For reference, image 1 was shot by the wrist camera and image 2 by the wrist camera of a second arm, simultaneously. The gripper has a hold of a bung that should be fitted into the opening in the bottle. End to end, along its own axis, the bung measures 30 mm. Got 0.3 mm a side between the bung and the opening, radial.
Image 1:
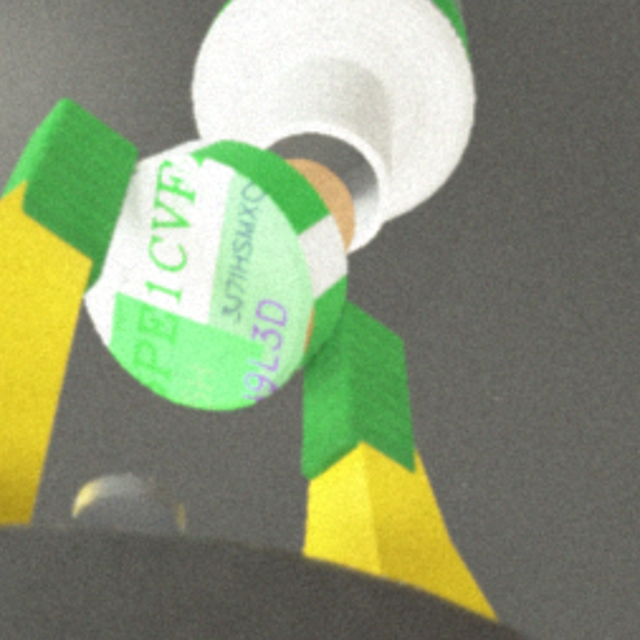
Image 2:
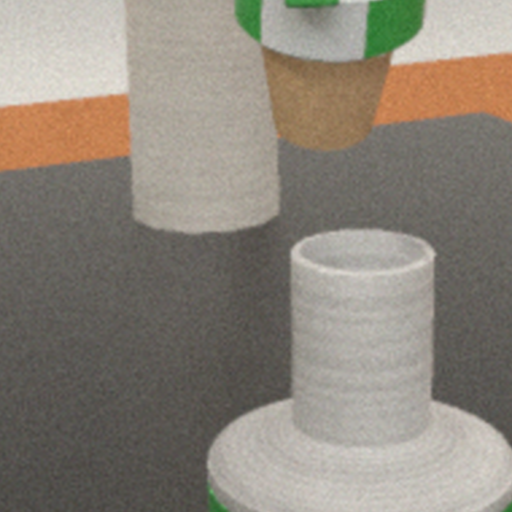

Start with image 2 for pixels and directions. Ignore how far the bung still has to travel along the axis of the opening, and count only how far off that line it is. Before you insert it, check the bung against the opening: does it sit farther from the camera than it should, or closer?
Closer

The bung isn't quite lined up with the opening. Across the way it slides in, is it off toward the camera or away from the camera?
toward

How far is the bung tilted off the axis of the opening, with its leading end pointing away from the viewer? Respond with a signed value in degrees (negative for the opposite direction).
+21

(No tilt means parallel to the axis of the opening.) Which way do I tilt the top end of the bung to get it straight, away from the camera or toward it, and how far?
Away from the camera, 21 degrees

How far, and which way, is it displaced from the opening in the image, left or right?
6.4 mm left

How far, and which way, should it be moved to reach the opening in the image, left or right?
6.4 mm right

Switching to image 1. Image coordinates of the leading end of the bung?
[300, 217]

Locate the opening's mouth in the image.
[313, 193]

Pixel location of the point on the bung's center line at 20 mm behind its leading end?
[229, 261]

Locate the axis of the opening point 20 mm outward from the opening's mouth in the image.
[299, 260]

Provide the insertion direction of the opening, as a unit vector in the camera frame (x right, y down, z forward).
[0.19, -0.40, 0.90]

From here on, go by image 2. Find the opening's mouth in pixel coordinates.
[362, 250]

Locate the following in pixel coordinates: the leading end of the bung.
[322, 122]

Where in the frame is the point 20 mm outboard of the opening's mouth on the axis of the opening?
[363, 131]

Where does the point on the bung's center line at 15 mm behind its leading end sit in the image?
[327, 38]

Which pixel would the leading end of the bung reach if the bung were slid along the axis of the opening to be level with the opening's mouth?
[323, 259]

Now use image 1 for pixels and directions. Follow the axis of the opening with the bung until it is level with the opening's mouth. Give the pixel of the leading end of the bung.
[316, 145]
